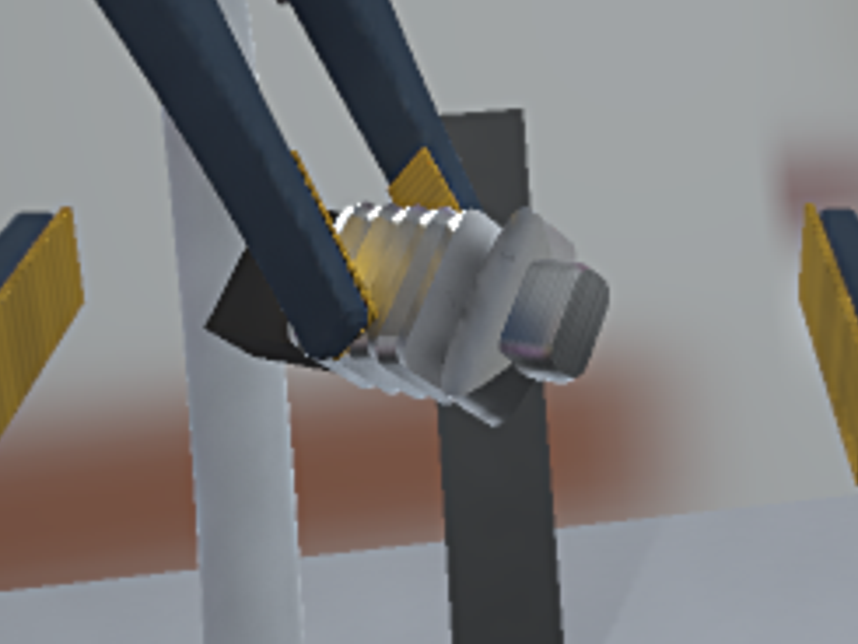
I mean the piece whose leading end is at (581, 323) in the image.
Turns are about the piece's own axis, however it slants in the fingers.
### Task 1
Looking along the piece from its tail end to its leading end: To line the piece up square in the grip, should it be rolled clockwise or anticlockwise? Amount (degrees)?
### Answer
Clockwise, 31.0 deg
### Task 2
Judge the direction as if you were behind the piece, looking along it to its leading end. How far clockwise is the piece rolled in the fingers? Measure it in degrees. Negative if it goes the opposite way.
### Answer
-31.0
